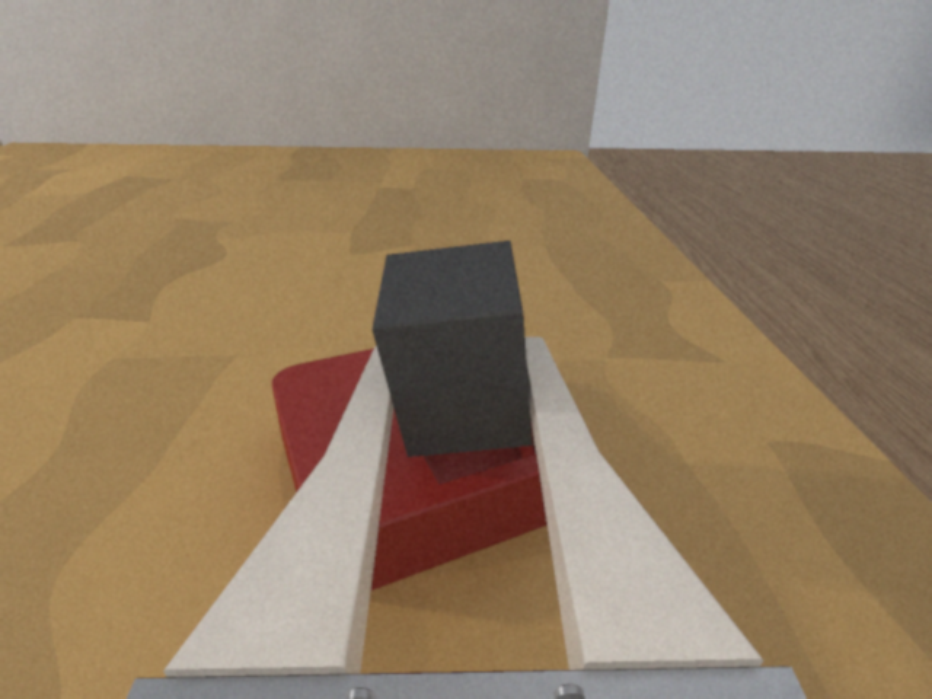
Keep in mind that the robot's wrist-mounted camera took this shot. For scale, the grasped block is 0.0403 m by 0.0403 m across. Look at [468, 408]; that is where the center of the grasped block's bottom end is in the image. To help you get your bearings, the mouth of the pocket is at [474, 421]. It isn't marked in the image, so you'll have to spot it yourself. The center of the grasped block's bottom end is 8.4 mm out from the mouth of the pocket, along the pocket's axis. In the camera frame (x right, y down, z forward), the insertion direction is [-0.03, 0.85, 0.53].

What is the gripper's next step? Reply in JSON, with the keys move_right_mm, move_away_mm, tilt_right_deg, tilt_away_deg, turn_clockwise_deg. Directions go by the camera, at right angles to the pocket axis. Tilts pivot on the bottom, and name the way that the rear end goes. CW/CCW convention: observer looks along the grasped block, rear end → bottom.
{"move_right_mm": 2.5, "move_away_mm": 3.4, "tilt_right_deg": 8, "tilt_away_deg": 7, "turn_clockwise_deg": -24}

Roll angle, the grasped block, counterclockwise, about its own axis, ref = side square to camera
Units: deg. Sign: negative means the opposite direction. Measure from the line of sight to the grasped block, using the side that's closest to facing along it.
-5
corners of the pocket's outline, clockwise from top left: [398, 401], [500, 376], [558, 442], [442, 478]
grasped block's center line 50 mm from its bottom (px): [448, 287]
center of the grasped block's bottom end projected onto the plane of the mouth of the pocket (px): [467, 427]
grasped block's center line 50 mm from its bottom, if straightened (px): [473, 277]
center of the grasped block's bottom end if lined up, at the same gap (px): [475, 403]
